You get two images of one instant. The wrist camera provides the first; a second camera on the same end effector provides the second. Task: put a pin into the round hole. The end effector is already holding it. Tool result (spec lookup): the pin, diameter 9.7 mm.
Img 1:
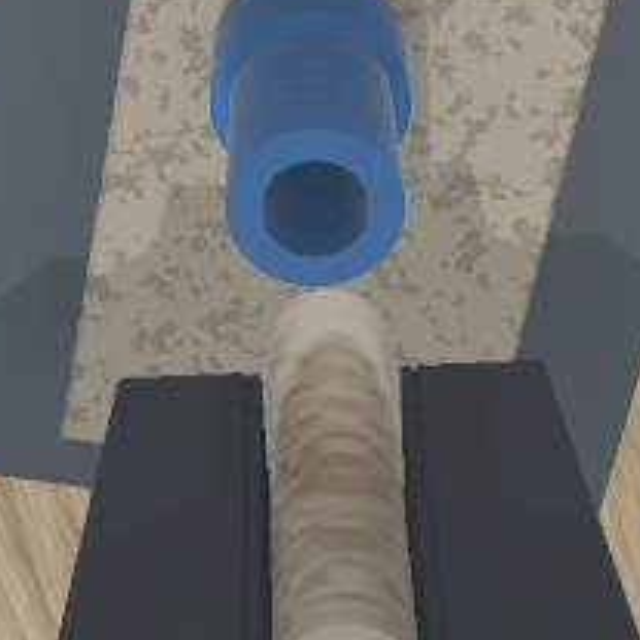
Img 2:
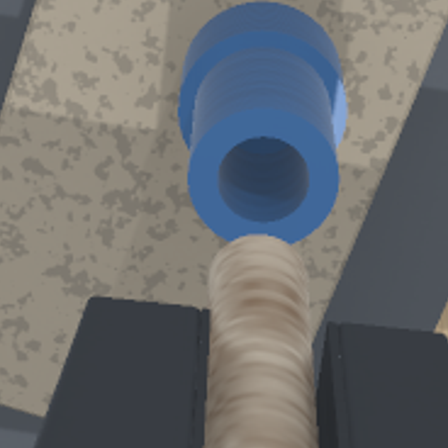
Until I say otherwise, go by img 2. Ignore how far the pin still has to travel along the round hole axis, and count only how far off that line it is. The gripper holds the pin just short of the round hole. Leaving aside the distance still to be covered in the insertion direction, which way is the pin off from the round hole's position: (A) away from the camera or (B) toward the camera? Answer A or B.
A
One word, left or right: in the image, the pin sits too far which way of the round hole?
left
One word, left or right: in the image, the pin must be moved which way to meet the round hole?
right
